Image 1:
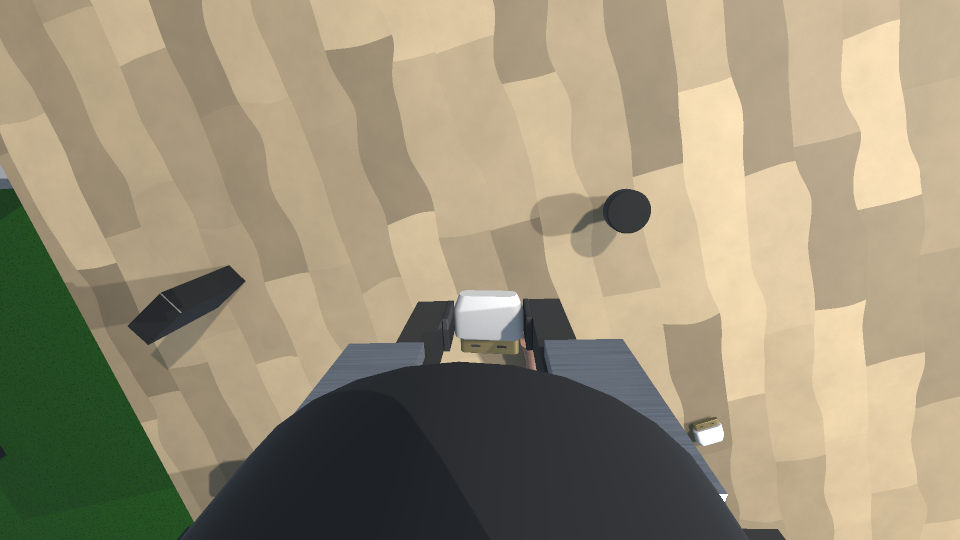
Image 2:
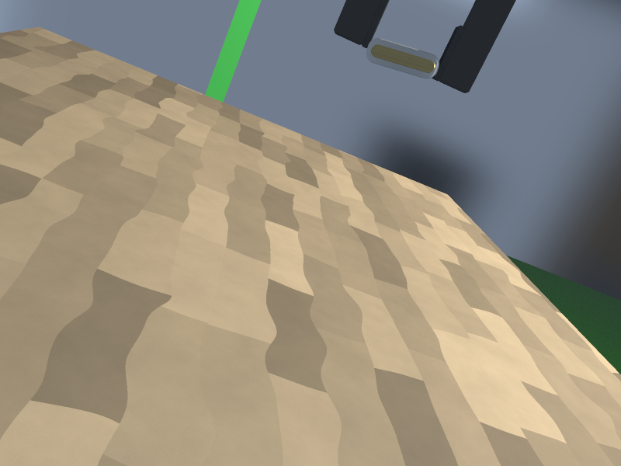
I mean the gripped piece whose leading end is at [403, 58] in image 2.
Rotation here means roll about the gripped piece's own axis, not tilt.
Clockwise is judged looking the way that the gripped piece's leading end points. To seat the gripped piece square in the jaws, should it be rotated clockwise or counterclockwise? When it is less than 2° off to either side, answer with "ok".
counterclockwise
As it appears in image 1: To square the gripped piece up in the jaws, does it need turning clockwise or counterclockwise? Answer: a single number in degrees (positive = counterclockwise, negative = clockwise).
8
